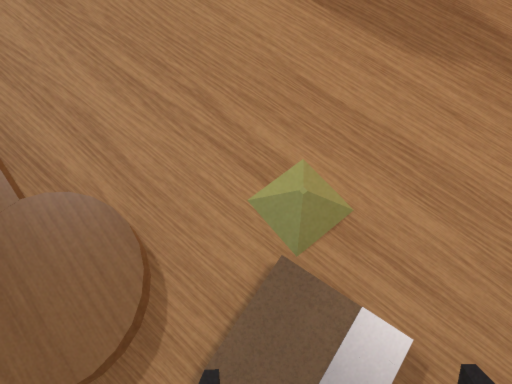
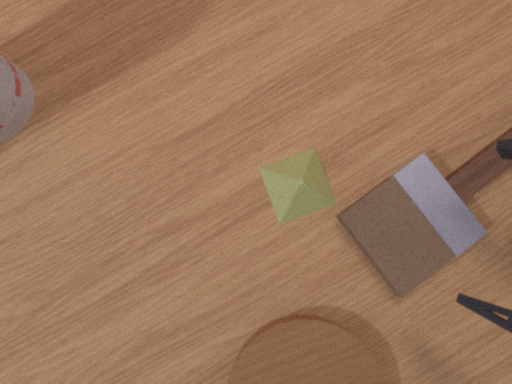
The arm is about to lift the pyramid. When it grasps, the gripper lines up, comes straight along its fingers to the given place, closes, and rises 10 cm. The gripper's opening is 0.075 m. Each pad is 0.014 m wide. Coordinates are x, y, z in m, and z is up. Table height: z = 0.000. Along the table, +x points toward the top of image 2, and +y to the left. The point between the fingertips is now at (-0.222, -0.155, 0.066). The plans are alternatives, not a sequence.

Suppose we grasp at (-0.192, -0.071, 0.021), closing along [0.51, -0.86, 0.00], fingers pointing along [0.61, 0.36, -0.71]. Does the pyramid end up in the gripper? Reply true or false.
false

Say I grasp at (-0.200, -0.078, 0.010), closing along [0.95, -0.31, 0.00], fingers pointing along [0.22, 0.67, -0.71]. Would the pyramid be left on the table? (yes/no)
yes
